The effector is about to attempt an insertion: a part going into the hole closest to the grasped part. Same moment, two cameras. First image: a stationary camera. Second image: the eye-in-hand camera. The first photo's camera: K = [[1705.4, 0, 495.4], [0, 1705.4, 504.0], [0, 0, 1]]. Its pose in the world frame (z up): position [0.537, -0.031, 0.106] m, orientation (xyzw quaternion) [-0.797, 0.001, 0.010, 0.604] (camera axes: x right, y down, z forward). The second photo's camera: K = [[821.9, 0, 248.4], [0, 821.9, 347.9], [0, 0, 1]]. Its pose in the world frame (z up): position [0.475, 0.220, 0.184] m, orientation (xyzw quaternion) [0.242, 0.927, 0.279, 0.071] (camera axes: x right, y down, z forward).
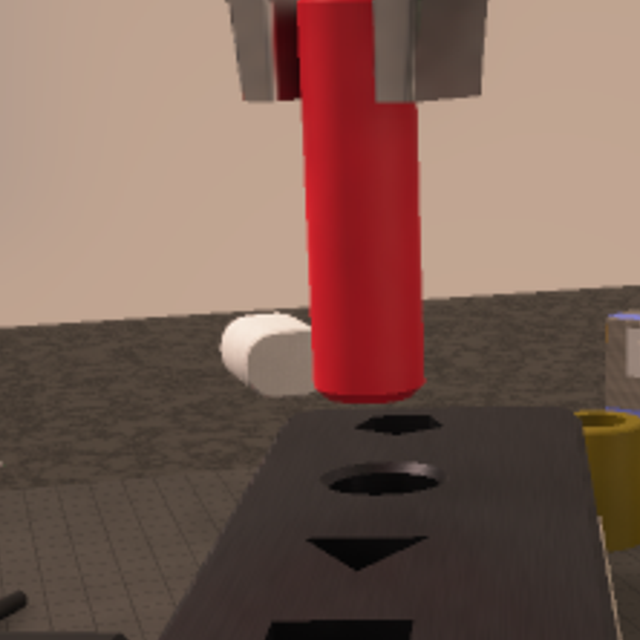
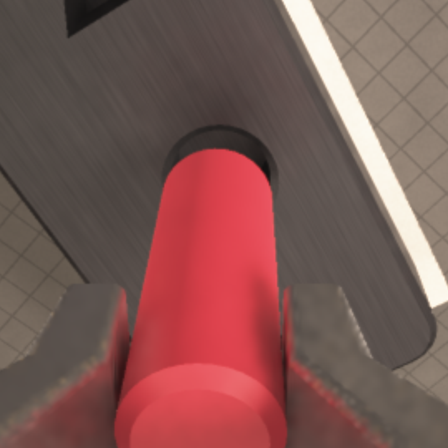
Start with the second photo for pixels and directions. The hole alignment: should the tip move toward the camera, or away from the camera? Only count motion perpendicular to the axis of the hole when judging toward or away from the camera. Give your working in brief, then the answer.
The second photo: tip at (217, 197), hole at (220, 182)
The first photo: tip at (369, 394), hole at (383, 477)
Let g be the gap along the axis, d the offset away from the second photo's camera, and s the offset to the right in the second photo
s ≈ -0.4 mm
In the second photo it looks 2.7 mm out along the axis: 0.38 g + 0.93 d = 2.7
In the first photo it looks 15.0 mm out along the axis: 0.97 g + 0.2 d + 0.16 s = 15.0
Solving: g = 16.3 mm, d = -3.8 mm
Answer: away

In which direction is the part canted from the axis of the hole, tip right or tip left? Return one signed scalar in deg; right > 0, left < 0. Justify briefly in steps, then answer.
Tip at (217, 197)
50 mm back along its center line: (206, 348)
If it were straight, that would be at (206, 346)
The difference has a component of 0.1 px right
At about 7.49 px/mm, that's 0.1 / 7.49 = 0.0 mm
Its tail end leans asin(0.0 / 50) = 0° that way
Answer: 0

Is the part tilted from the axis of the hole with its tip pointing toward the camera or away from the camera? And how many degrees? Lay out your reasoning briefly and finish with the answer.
If it were straight, the part would be seen about 23° from end-on
It's seen about 23° from end-on
Its tail end leans 23 - 23 = 0°
Answer: 0°
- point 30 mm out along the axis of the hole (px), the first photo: (378, 316)
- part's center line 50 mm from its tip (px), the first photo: (359, 110)
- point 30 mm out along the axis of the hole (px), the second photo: (216, 249)
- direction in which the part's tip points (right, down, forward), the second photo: [0.00, -0.56, 0.83]
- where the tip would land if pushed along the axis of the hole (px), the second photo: (219, 164)
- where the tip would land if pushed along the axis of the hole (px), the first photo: (372, 482)
